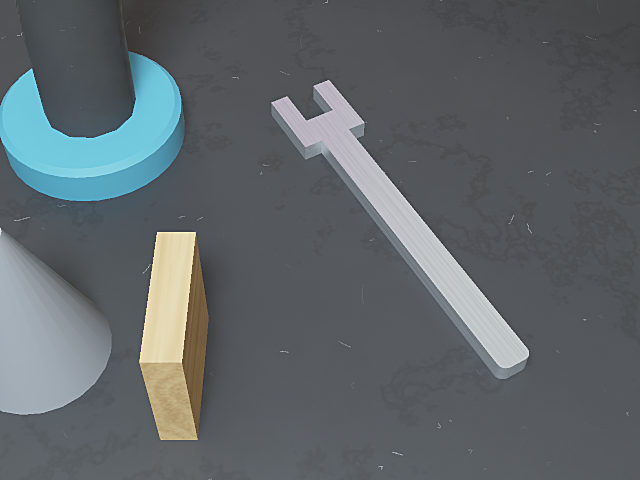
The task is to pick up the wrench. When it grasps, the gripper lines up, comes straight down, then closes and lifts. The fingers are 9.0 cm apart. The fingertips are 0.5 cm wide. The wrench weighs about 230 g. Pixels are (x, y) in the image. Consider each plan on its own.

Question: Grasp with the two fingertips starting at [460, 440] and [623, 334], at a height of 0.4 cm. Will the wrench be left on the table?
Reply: Yes.

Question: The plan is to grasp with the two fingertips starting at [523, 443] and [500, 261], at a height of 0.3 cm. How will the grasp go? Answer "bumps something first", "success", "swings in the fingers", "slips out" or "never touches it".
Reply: slips out

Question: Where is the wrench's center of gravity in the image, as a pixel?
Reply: [387, 206]

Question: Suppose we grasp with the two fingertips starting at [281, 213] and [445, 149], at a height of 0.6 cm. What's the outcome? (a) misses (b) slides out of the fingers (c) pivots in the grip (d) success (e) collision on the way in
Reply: d

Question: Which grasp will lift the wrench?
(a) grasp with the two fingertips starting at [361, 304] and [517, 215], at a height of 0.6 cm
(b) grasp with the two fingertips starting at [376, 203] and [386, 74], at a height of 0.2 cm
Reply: (a)

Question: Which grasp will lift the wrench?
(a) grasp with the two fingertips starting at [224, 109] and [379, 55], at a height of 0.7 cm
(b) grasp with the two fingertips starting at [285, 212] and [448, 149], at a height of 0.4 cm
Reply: (b)

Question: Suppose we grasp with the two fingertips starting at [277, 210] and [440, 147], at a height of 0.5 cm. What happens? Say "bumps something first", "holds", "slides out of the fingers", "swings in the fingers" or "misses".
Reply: holds

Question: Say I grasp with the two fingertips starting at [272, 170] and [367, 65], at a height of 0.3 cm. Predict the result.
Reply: It swings in the fingers, since they grip too far from its center of mass.
